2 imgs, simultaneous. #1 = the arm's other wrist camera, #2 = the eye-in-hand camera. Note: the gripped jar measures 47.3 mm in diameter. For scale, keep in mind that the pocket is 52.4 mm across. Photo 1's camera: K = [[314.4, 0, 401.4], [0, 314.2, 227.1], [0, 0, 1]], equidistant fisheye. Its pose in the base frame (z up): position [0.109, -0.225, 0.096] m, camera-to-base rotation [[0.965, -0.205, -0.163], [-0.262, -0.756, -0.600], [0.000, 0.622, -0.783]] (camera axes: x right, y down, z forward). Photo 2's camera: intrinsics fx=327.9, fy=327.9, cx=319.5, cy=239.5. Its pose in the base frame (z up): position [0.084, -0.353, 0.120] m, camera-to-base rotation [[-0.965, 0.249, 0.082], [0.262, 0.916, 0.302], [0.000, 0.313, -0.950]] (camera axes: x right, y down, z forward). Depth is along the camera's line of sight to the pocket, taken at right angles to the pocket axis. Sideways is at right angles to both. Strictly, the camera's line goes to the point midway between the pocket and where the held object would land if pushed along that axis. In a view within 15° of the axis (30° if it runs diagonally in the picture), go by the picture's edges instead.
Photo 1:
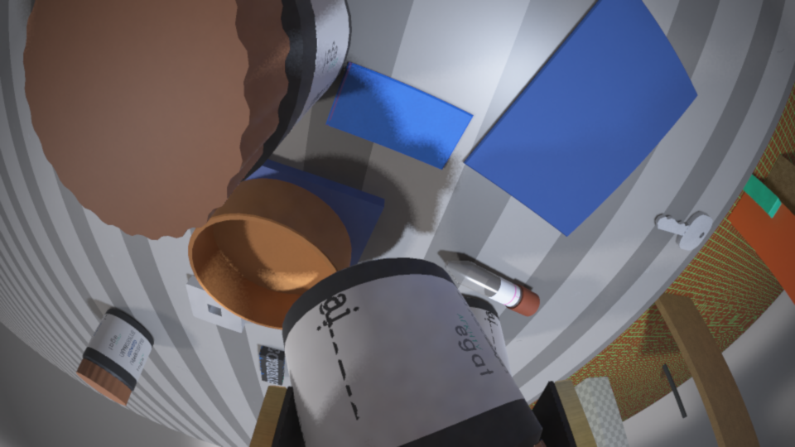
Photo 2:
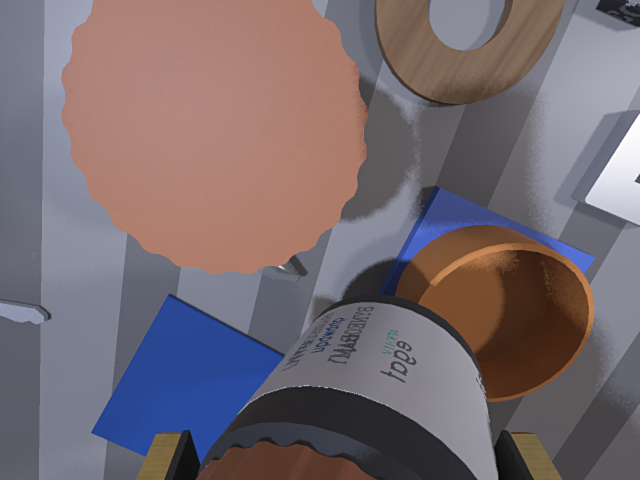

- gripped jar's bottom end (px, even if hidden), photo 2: [385, 373]
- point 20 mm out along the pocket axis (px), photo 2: [542, 377]
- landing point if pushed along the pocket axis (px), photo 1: [373, 277]
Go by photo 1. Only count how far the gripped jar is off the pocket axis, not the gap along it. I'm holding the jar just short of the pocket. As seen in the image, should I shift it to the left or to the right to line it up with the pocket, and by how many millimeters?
To the left, 33.4 mm
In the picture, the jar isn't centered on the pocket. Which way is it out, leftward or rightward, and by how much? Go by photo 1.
Rightward, 33.4 mm
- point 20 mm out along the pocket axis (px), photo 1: [242, 333]
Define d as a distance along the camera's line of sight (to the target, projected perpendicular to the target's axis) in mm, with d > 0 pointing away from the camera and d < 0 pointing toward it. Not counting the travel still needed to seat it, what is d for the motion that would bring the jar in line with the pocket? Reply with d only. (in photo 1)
17.4
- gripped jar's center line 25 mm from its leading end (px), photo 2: [363, 449]
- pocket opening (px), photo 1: [261, 283]
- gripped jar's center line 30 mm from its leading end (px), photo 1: [411, 419]
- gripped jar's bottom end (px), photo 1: [369, 315]
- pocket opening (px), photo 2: [500, 330]
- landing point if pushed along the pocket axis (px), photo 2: [376, 342]
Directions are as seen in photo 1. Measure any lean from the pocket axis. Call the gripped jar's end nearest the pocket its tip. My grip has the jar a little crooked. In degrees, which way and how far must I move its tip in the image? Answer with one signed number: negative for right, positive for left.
-21°
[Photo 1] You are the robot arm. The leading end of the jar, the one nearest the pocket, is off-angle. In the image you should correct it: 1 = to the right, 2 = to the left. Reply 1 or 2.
1
